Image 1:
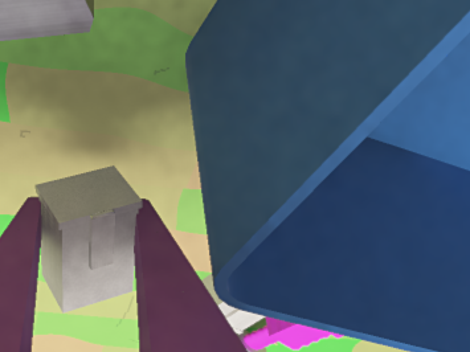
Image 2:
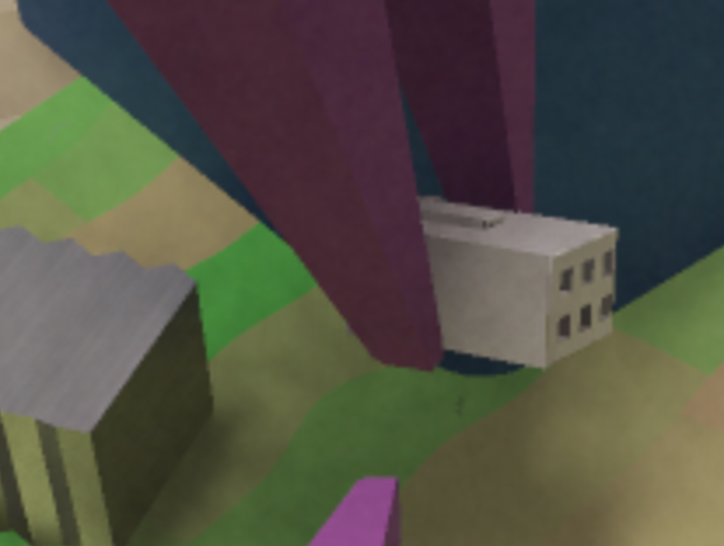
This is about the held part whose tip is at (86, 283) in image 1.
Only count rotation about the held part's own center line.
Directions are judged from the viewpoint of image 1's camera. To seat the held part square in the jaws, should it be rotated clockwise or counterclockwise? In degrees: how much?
Clockwise, 24°
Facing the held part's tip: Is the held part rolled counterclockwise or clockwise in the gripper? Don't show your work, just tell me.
Clockwise
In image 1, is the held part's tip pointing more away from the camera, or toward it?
Away
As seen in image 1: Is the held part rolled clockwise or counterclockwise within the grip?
Counterclockwise
